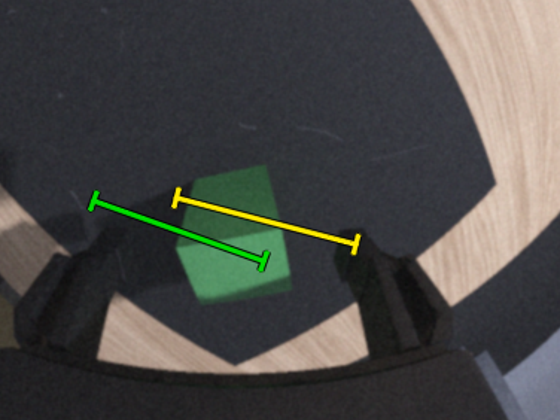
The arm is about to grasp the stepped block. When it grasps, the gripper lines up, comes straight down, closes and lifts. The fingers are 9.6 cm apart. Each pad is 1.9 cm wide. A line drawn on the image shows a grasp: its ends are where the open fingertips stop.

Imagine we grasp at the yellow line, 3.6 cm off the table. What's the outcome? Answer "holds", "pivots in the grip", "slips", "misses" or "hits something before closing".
holds
